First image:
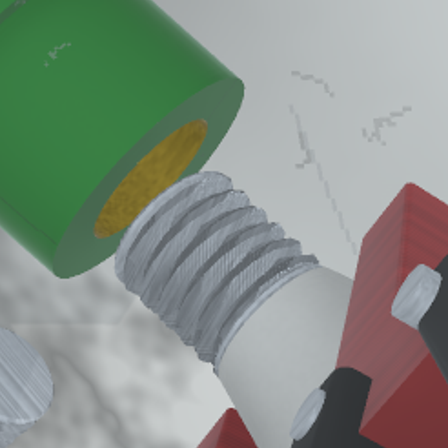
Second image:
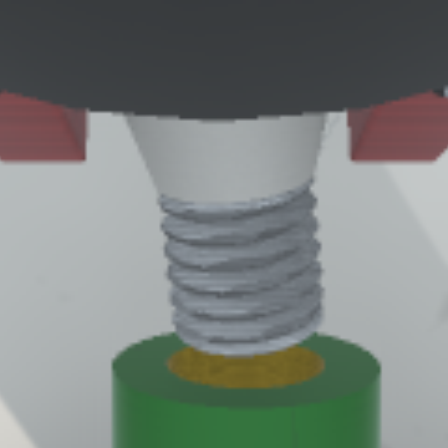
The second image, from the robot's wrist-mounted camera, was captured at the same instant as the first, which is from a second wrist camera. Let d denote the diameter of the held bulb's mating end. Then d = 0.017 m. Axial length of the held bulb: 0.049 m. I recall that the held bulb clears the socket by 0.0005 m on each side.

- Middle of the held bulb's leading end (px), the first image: (170,225)
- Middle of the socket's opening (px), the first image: (151,179)
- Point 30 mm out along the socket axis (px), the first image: (351,355)
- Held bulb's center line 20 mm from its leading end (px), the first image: (296,344)
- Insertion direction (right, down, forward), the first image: [-0.74, -0.67, -0.05]
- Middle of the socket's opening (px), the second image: (245,362)
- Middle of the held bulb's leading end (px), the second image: (249,322)
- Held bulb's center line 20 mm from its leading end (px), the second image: (232,147)
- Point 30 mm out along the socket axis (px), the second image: (246,98)
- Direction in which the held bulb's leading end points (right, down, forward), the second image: [0.10, 0.96, 0.25]
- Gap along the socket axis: 6 mm
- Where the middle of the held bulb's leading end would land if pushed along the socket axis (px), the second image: (249,373)
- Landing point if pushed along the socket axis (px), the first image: (131,190)
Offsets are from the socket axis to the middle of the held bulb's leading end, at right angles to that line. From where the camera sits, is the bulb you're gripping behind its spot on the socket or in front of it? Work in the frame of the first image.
In front
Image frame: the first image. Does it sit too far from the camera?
No.
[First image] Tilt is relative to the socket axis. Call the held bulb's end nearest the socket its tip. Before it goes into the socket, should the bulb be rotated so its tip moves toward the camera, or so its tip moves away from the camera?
It should be rotated so its tip moves toward the camera.
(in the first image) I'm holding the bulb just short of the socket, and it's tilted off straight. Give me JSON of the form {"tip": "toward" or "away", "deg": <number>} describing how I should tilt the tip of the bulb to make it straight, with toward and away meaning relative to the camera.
{"tip": "toward", "deg": 12}
